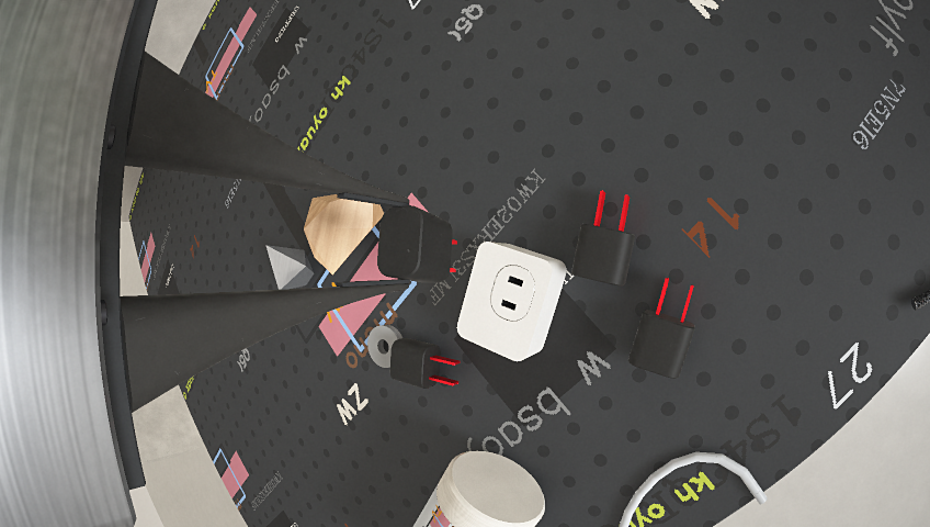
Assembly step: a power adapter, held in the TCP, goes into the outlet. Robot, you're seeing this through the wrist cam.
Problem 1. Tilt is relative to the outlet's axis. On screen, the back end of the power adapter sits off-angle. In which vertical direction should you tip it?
Down

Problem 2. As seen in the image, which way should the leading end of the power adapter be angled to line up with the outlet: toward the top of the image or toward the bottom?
top

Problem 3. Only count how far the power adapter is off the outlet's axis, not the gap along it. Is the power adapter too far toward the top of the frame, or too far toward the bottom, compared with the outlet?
Too far toward the top

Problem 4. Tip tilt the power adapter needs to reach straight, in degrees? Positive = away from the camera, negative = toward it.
-7°

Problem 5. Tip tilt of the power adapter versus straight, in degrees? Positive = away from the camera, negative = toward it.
+7°

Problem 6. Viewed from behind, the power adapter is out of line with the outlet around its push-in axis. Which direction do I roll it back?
Clockwise

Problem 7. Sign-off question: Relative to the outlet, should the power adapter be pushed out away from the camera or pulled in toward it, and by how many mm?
In toward the camera, 15.0 mm
